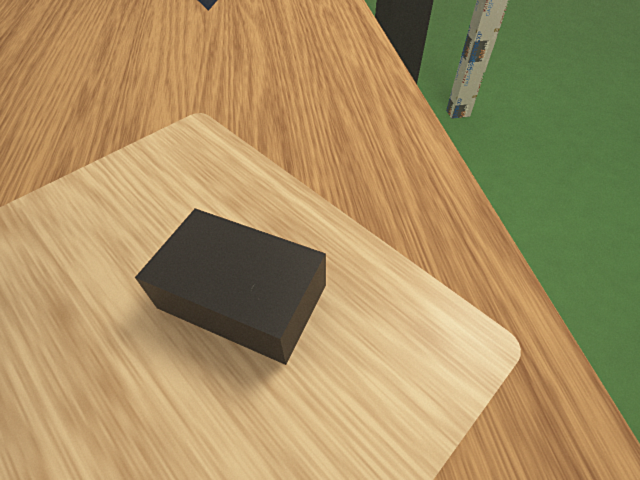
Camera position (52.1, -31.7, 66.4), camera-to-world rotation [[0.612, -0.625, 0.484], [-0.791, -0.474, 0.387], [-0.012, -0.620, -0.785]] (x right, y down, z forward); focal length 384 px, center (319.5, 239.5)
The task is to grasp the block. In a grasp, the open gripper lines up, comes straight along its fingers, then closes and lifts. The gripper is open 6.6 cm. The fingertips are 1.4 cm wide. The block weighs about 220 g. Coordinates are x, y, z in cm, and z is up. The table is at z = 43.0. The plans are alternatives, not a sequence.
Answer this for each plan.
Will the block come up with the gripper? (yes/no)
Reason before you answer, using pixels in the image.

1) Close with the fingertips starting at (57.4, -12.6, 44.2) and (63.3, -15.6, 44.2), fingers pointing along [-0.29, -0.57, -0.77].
Open fingertips: (157, 259) and (245, 228)
Their height above the table: 1.2 cm
Way in: clear.
The fingers overlap it by 2.2 cm from their tips.
They meet a corner or a slope.
That's too steep for friction to hold.
Answer: no

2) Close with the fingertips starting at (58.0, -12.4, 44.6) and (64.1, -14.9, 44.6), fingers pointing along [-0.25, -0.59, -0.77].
Open fingertips: (160, 249) and (245, 214)
Their height above the table: 1.6 cm
Way in: clear.
The fingers overlap it by 1.0 cm from their tips.
They only catch its edge, so the first finger pushes it aside.
Answer: no
